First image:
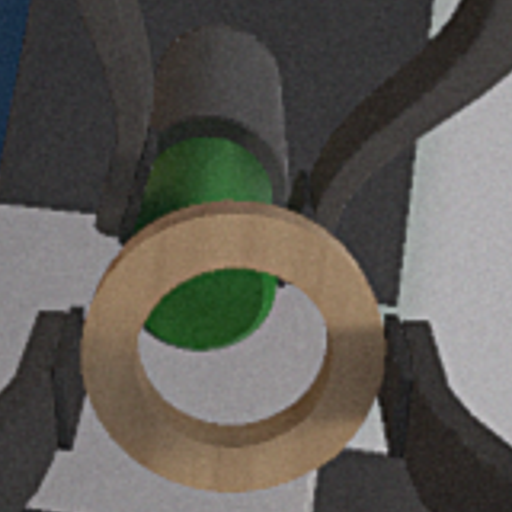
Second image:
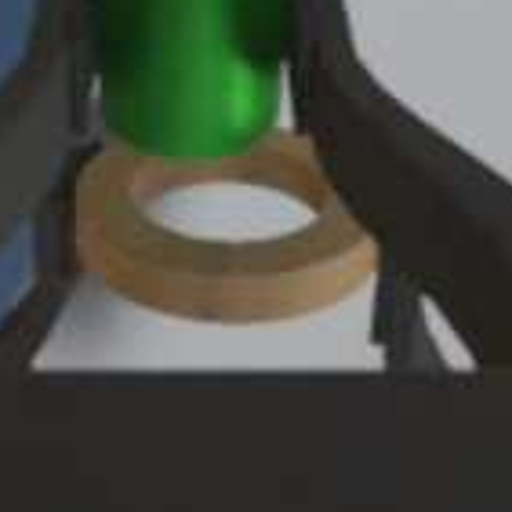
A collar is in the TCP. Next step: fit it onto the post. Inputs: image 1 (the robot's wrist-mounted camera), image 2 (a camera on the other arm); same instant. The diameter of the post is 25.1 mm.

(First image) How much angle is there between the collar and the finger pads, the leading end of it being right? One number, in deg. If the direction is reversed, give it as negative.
-2
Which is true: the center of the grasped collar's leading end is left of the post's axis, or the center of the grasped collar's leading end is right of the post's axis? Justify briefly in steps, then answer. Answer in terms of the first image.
Leading end at (232, 340), post at (198, 293)
Gap along the axis ≈ 12.0 mm
Pushed straight on, it lands at (234, 299)
Its miss has a component of 35.8 px right
Scale that way ≈ 6.26 px/mm
Offset = 35.8 / 6.26 = 5.7 mm
Answer: Right
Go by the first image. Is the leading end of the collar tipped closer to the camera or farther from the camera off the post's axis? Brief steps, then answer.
If it were straight, the collar would be seen about 33° from end-on
It's seen about 23° from end-on
Its rear end leans 33 - 23 = 10° closer to the camera, so its leading end points farther from the camera
Answer: Farther
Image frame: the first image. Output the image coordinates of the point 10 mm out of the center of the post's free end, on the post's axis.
(195, 326)
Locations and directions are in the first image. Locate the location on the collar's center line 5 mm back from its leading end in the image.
(233, 354)
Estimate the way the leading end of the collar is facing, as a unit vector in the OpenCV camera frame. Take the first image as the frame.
[-0.05, -0.33, 0.94]
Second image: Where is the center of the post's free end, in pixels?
(189, 114)
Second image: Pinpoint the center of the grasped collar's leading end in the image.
(229, 186)
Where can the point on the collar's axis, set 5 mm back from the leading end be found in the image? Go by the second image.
(228, 218)
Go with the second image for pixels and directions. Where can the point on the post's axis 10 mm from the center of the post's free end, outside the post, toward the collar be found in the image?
(188, 172)
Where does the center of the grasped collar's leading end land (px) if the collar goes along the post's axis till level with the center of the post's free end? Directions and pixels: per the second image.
(231, 116)
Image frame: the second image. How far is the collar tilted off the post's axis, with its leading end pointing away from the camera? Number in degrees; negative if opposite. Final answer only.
10
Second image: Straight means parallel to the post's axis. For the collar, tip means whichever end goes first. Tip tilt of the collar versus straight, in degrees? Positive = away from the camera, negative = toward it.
+10°
